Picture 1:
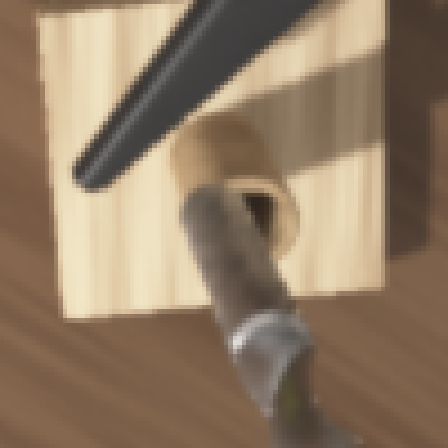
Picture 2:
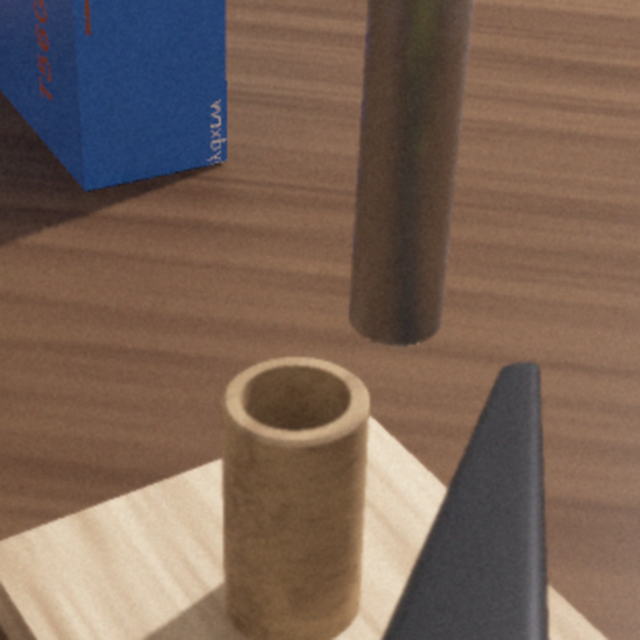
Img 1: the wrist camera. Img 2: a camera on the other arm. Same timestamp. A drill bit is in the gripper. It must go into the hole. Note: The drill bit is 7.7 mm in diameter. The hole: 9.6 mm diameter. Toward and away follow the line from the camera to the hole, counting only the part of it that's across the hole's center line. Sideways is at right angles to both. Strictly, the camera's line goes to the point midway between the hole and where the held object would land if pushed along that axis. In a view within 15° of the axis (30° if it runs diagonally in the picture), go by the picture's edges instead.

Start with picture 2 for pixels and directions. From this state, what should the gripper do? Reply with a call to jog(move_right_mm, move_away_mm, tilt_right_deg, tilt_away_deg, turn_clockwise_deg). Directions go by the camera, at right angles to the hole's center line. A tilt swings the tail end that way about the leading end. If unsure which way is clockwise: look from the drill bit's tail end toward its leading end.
jog(-8.1, 2.3, -1, 2, 0)
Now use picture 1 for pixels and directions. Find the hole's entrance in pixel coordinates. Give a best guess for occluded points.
[247, 226]
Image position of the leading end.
[211, 212]
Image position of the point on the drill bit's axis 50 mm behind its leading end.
[298, 407]
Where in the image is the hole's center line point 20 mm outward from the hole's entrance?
[278, 297]
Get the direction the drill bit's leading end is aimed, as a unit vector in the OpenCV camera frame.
[0.03, -0.40, 0.92]
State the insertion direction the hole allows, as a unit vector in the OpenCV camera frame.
[0.03, -0.44, 0.90]
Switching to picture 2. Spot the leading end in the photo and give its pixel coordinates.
[394, 325]
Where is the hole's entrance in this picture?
[296, 396]
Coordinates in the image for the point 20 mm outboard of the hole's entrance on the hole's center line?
[299, 194]
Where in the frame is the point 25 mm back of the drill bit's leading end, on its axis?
[416, 51]
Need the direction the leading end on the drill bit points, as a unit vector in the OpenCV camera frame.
[-0.09, 0.85, 0.52]
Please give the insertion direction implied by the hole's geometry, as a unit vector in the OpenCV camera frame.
[-0.07, 0.87, 0.49]
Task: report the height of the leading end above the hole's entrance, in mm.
9.2 mm
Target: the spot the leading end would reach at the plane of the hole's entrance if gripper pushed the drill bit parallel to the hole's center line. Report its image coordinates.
[389, 415]
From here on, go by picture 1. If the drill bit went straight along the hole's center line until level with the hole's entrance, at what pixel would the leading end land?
[199, 182]
